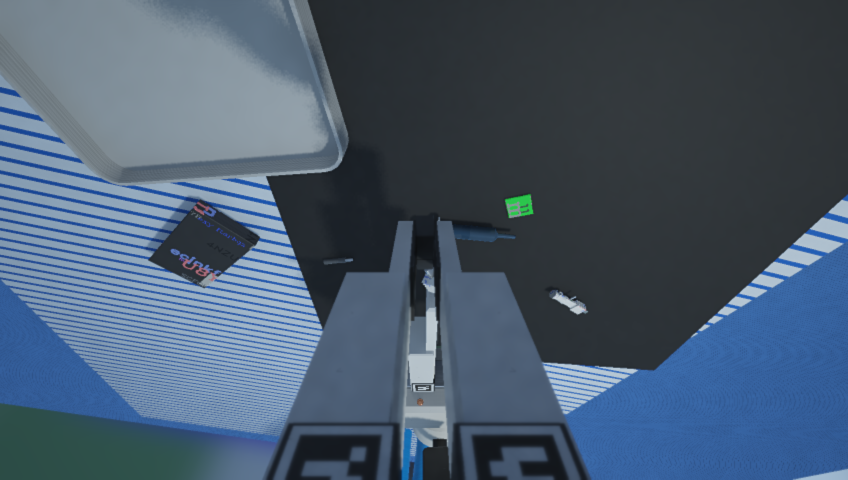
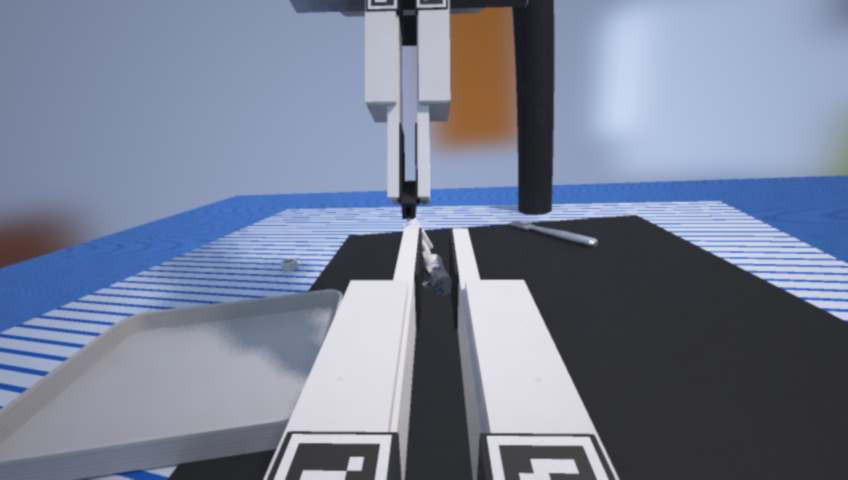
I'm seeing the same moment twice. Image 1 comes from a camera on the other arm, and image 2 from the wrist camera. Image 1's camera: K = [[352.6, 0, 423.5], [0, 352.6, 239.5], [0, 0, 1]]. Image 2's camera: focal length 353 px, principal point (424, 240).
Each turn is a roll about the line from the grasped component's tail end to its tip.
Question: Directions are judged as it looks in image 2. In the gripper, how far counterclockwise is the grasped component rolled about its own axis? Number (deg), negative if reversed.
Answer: 25
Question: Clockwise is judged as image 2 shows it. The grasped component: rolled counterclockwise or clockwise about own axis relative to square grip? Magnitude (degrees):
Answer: 25° counterclockwise
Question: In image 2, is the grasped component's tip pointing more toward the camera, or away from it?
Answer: away
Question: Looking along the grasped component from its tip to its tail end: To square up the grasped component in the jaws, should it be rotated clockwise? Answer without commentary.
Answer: no
